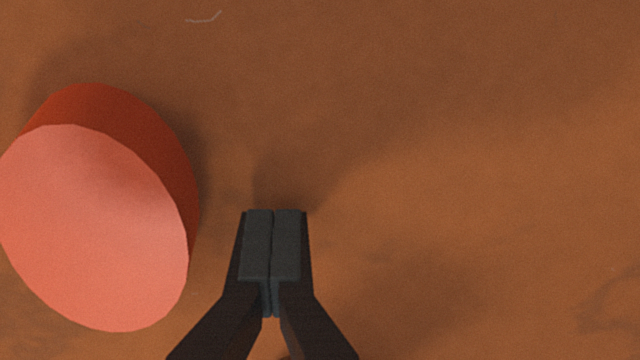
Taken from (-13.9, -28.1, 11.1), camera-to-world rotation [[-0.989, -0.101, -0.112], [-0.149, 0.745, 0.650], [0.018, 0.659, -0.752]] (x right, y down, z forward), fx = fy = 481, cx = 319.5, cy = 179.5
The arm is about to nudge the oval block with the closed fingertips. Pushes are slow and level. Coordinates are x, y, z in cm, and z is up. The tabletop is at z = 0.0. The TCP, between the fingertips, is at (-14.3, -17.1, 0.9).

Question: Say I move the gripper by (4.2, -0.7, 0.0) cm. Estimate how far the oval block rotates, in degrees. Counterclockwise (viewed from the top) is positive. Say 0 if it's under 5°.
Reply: 17

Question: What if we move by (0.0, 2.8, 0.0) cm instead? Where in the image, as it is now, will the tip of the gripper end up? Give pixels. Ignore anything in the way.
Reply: (268, 284)

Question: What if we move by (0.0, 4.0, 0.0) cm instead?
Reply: (265, 304)

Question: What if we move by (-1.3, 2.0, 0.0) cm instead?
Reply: (310, 273)

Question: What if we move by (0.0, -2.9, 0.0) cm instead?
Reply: (284, 157)

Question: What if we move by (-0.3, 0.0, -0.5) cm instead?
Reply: (286, 218)
